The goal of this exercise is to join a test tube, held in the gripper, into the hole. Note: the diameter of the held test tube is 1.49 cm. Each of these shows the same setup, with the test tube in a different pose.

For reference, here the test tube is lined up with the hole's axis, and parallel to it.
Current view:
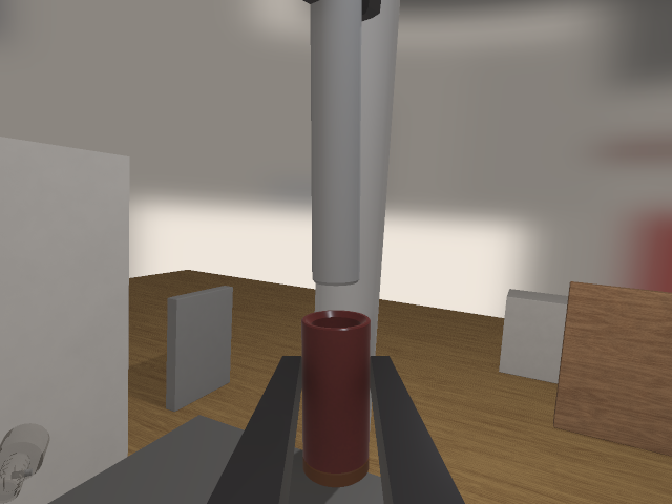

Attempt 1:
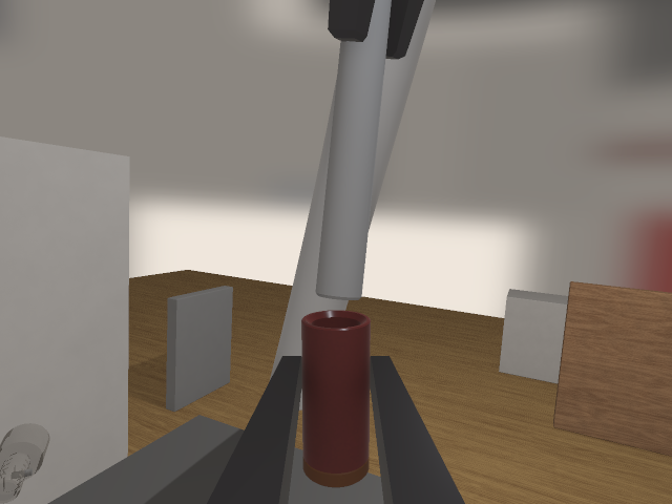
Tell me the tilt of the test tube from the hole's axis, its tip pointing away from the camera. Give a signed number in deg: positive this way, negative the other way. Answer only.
-7
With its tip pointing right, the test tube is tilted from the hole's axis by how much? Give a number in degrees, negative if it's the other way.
-6
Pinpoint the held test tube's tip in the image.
(338, 297)
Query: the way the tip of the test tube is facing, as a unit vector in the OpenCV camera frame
[-0.10, 1.00, 0.00]
